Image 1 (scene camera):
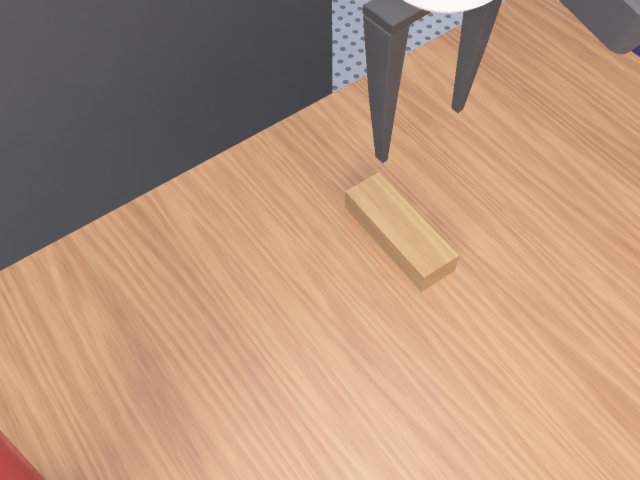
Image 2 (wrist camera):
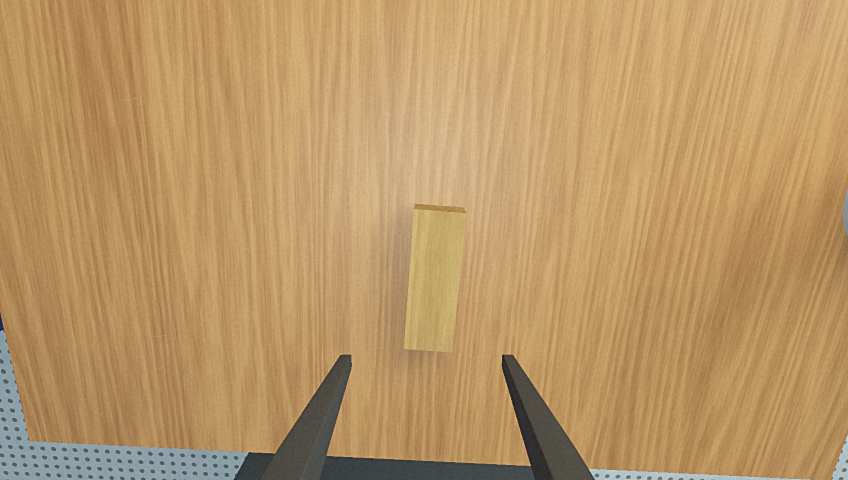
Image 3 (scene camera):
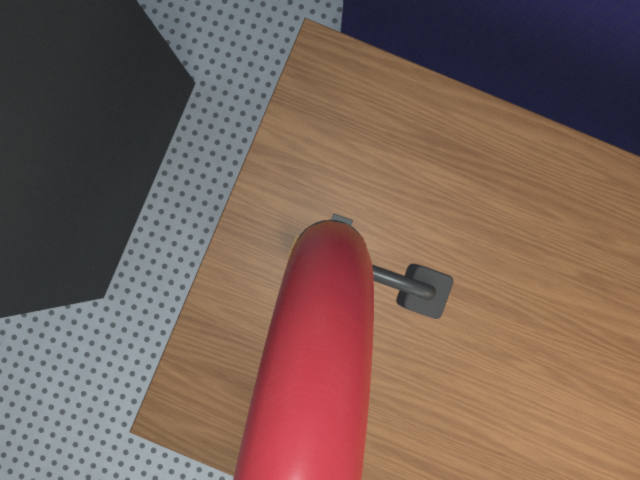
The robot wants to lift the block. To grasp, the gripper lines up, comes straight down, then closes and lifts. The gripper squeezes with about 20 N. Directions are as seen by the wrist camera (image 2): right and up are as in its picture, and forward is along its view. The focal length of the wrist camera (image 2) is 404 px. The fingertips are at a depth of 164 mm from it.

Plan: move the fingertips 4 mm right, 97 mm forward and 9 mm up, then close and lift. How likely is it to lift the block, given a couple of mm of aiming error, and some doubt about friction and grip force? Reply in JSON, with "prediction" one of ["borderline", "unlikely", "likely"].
{"prediction": "borderline"}
